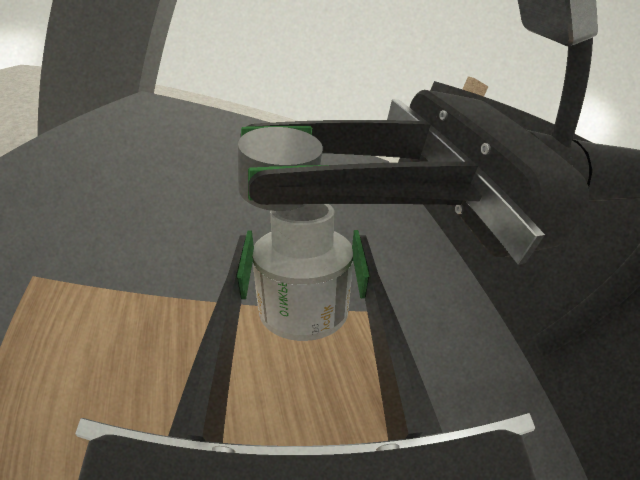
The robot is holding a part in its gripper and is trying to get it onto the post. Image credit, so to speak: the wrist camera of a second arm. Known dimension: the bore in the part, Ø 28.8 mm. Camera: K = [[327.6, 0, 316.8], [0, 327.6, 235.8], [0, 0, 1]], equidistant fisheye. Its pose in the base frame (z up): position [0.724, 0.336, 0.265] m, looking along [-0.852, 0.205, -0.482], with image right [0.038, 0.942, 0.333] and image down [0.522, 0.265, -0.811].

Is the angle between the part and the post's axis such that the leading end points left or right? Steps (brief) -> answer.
Leading end at (277, 187)
10 mm back along its center line: (278, 166)
If it were straight, that would be at (276, 163)
The difference has a component of 2.5 px right
At about 2.55 px/mm, that's 2.5 / 2.55 = 1.0 mm
Its tail end leans asin(1.0 / 10) = 6° that way, so its leading end points left
Answer: Left
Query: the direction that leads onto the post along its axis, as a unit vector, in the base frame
[0.05, 0.32, -0.95]
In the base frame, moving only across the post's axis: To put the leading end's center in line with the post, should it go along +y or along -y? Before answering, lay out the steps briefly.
Move right ≈ 10.1 mm, along [-0.05, 0.95, 0.32]
Move farther from the camera ≈ 0.2 mm, along [-1.00, -0.03, -0.07]
y: 10.1 × 0.95 + 0.2 × -0.03 = 9.6 mm
Answer: +y
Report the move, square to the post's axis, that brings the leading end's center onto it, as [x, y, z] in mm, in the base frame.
[-0.7, 9.6, 3.2]
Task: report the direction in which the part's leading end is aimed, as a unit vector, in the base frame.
[-0.19, 0.21, -0.96]
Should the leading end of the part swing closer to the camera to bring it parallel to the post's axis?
Yes
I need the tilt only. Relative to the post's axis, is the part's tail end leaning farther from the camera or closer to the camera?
Closer
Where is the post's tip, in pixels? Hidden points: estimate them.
(302, 209)
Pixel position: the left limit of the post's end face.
(271, 210)
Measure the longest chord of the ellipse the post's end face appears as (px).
62
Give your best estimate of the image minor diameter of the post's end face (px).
25
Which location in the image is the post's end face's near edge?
(303, 223)
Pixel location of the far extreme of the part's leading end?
(278, 167)
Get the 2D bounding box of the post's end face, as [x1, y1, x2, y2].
[271, 198, 333, 223]
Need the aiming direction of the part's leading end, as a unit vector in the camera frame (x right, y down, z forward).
[-0.13, 0.74, 0.66]
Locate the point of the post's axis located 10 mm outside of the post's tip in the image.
(302, 187)
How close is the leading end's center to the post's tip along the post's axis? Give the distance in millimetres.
10.2 mm
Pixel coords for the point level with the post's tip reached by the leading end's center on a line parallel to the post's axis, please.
(278, 210)
